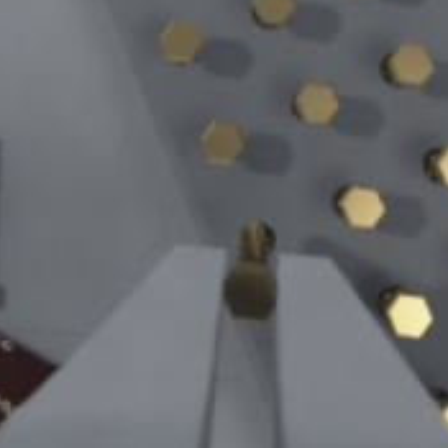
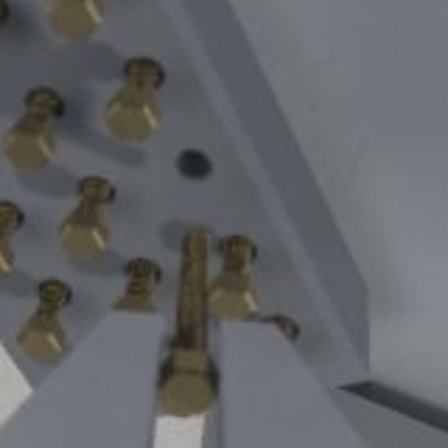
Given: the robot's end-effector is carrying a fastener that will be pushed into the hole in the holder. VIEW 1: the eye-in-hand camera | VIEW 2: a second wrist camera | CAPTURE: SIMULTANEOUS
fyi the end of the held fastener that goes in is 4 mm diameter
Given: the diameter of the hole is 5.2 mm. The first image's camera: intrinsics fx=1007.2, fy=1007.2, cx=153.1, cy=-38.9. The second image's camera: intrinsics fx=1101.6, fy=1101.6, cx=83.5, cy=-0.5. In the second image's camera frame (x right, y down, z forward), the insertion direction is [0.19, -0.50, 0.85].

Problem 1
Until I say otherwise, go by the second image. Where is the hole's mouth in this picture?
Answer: (192, 166)
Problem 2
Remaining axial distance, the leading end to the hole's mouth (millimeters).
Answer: 13.5 mm
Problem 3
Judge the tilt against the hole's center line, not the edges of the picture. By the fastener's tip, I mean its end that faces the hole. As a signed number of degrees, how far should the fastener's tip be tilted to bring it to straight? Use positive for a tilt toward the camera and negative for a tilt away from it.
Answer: +9°
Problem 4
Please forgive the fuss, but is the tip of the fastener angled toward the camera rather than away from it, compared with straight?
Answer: No
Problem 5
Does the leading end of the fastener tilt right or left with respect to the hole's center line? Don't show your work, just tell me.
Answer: Left
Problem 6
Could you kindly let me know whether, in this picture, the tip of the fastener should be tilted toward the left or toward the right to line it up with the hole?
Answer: The tip should be tilted toward the right.
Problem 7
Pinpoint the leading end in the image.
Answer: (196, 240)
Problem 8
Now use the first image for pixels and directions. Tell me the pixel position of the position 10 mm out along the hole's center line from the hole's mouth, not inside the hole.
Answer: (265, 246)
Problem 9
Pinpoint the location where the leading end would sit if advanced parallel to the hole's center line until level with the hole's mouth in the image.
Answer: (248, 228)
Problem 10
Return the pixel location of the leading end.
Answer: (253, 236)
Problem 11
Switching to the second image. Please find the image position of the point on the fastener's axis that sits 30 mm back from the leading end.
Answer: (188, 393)
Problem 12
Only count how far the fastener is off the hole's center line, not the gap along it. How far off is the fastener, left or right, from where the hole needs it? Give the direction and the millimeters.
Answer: 2.3 mm right
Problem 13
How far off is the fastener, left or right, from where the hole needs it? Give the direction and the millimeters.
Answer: 2.3 mm right
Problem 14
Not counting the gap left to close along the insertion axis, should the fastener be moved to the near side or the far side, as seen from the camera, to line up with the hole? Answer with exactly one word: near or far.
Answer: near
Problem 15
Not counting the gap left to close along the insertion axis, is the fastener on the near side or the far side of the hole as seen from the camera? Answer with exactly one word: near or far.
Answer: far
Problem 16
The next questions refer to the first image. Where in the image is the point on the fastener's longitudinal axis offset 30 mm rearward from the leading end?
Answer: (250, 296)
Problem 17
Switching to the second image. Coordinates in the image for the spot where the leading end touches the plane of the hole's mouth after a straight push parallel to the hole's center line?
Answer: (206, 177)
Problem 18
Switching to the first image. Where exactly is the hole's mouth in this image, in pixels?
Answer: (261, 240)
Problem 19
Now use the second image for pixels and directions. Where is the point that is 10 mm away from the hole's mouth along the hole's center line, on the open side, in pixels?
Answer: (184, 211)
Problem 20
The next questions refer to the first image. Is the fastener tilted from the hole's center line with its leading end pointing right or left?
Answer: Right
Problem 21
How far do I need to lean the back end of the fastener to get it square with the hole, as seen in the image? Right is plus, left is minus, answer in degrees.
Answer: 5°
